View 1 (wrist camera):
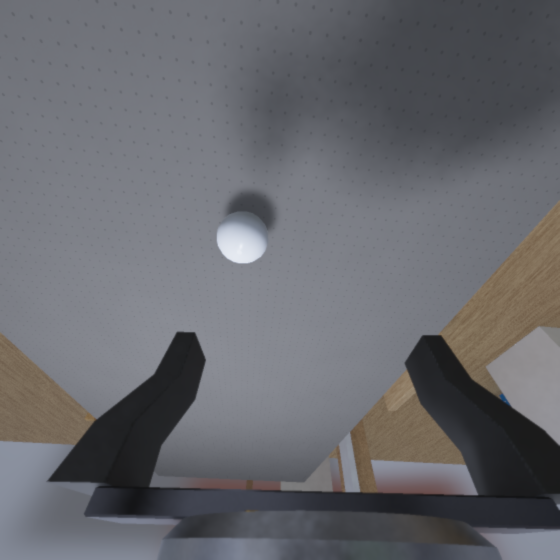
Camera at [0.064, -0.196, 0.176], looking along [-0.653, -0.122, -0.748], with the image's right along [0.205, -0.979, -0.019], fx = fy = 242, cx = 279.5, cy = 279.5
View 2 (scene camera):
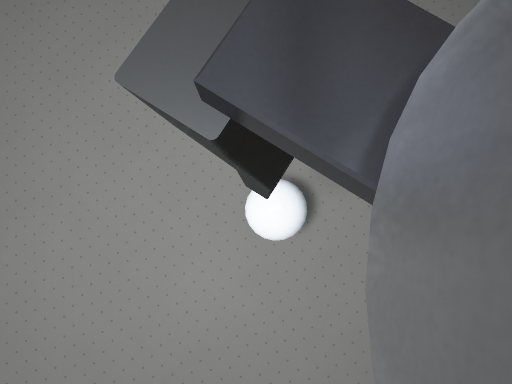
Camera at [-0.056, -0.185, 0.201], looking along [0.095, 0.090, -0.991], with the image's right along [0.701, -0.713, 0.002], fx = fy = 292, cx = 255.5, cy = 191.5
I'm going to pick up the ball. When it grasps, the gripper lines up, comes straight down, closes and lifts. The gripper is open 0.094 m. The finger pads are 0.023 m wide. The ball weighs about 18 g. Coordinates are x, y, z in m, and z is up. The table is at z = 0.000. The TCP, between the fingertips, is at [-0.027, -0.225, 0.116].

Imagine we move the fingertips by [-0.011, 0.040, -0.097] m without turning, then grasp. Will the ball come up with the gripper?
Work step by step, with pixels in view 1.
Open fingertips: [181, 236] and [305, 237]
Their height above the table: 0.019 m
Way in: clear.
The fingers overlap it by 0.019 m from their tips.
Width at the pads: 0.037 m
Once gripped, the pads press on it head-on.
Weight: about 18 g
Center of mass: [243, 237], 0.000 m horizontally from the middle of where it's gripped
The pads can hold that.
Answer: Yes
